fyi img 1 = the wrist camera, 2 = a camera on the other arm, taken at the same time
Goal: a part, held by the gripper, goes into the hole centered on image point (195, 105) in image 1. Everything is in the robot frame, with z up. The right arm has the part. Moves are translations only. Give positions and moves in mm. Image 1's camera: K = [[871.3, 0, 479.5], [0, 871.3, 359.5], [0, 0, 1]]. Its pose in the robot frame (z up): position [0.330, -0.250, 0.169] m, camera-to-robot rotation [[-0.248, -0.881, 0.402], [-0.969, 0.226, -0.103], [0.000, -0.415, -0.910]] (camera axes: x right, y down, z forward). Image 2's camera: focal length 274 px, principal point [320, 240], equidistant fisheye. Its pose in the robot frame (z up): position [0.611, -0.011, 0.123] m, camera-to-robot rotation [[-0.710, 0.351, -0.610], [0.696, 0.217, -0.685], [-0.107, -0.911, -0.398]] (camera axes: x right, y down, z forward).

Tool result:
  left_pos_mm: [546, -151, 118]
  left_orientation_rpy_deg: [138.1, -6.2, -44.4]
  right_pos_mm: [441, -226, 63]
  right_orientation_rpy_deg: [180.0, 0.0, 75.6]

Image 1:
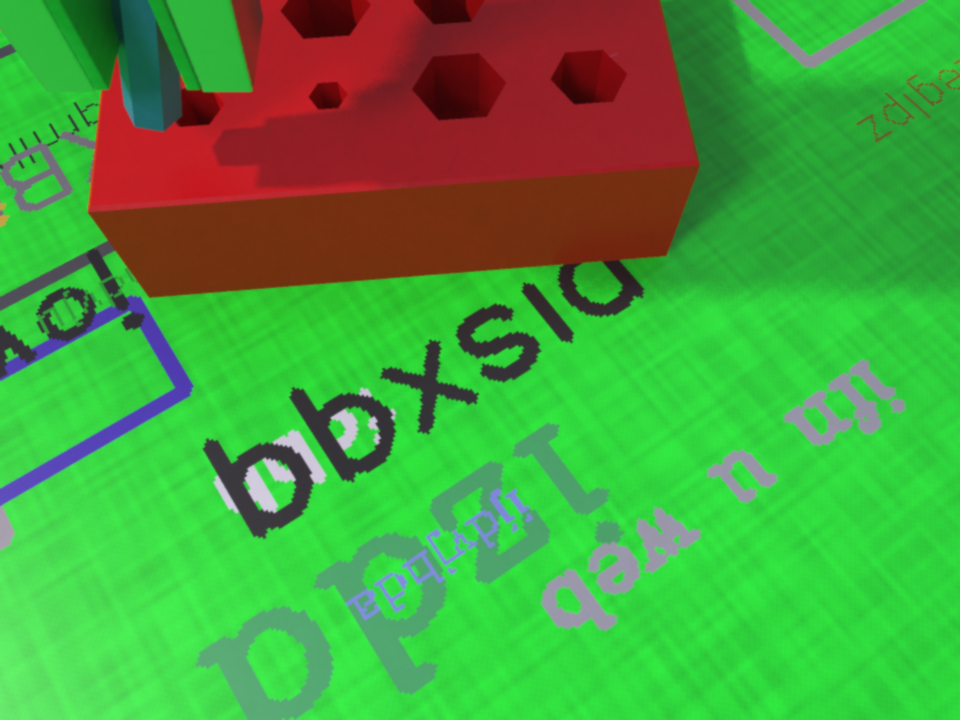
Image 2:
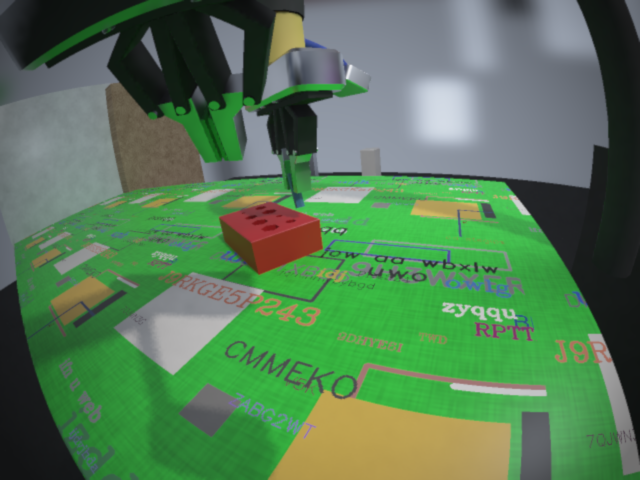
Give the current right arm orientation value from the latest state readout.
[180.0, 0.0, 75.6]

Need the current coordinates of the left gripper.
[546, -151, 118]

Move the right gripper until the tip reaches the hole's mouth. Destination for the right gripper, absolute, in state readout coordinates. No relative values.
[452, -231, 51]
